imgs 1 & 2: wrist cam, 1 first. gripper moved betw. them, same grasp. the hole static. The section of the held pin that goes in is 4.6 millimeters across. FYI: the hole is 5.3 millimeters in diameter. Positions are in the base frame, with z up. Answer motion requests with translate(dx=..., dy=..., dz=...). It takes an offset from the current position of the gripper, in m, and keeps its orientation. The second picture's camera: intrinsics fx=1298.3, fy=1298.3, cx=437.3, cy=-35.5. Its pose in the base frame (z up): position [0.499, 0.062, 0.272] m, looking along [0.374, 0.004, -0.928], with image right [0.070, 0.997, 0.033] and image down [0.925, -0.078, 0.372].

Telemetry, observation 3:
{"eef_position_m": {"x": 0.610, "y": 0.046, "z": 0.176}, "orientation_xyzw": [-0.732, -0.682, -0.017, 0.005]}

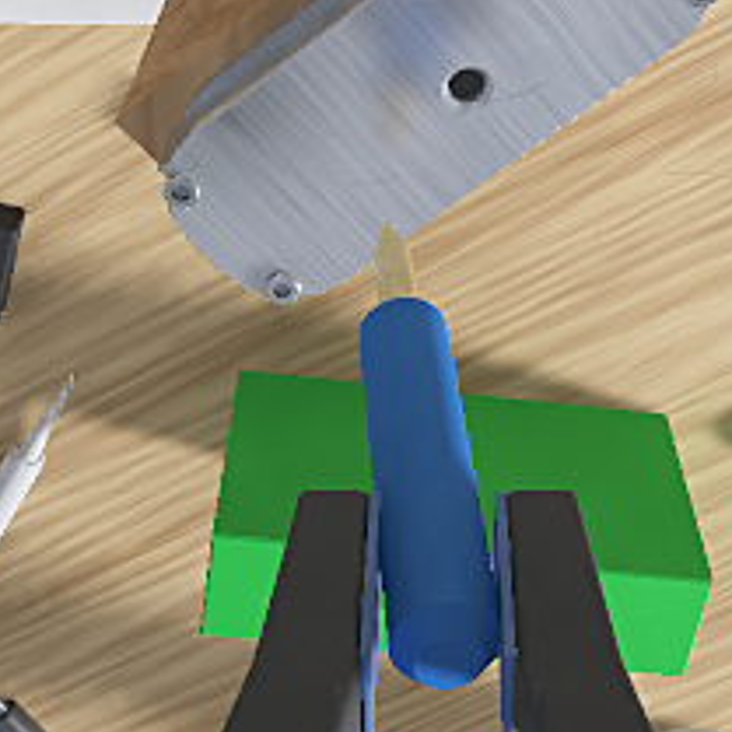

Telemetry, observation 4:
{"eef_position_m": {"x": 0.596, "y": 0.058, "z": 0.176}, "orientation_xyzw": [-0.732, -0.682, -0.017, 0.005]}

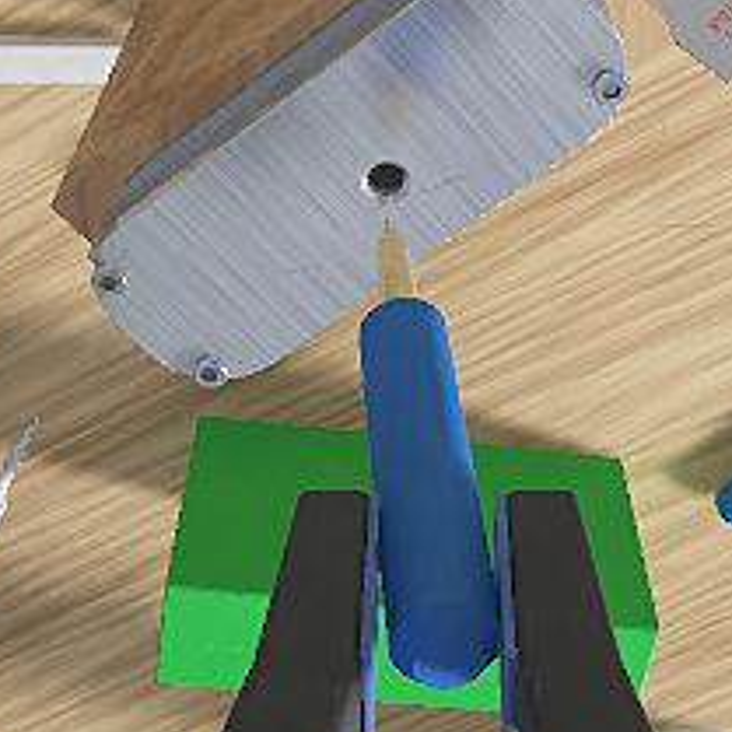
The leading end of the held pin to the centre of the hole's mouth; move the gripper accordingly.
translate(dx=0.000, dy=0.000, dz=-0.010)
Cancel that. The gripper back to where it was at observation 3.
translate(dx=0.014, dy=-0.012, dz=0.000)
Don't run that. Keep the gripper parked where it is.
translate(dx=0.000, dy=0.000, dz=0.000)
